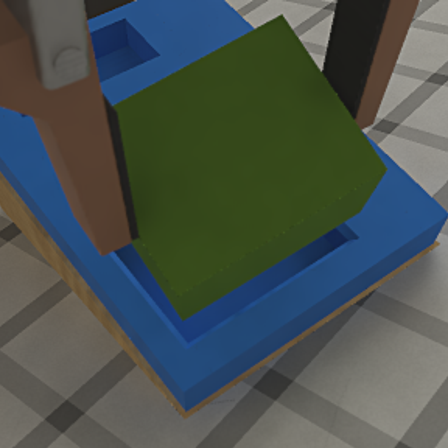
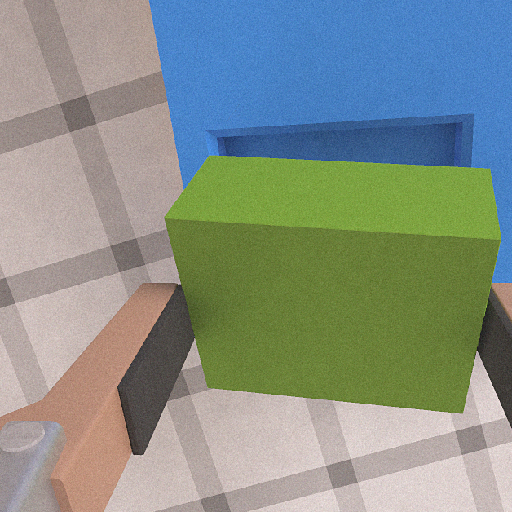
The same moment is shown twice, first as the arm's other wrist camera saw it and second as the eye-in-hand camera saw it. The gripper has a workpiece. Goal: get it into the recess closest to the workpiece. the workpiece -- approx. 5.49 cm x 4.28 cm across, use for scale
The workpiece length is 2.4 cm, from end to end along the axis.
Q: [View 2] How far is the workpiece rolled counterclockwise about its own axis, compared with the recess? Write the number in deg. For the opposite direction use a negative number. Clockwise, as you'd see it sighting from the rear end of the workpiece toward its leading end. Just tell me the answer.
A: -3
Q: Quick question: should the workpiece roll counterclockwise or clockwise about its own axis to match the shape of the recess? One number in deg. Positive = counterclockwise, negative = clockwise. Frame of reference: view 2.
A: 3
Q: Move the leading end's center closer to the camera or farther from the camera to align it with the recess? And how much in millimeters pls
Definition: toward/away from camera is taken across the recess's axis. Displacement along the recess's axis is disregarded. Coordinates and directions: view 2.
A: 1.3 mm closer
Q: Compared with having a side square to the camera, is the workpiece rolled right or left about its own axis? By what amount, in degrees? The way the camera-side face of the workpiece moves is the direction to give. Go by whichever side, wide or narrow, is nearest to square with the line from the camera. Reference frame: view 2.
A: 11° left
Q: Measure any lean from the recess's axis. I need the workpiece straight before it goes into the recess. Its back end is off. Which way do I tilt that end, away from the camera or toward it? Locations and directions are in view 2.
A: Toward the camera.
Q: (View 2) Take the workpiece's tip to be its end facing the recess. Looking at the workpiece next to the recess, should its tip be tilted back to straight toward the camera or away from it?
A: Its tip should be tilted back away from the camera.
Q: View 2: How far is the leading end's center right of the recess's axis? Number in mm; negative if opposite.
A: 0.1
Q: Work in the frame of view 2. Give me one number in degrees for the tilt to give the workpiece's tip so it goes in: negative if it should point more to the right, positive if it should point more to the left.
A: +9°
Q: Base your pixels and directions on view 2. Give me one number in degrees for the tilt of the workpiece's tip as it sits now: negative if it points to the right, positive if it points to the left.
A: -9°
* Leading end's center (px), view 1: x=228, y=197
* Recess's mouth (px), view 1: x=224, y=230
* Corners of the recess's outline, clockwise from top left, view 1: x=94, y=224, x=254, y=138, x=349, y=236, x=187, y=340
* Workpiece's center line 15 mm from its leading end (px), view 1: x=230, y=169
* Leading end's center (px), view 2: x=345, y=252
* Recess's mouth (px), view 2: x=343, y=225
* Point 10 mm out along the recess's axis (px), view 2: x=344, y=239
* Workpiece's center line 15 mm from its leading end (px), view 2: x=336, y=295
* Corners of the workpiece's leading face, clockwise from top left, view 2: x=209, y=154, x=490, y=168, x=459, y=334, x=238, y=315
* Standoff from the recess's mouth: 15.2 mm
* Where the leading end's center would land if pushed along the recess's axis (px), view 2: x=344, y=230
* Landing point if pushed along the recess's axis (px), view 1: x=227, y=233
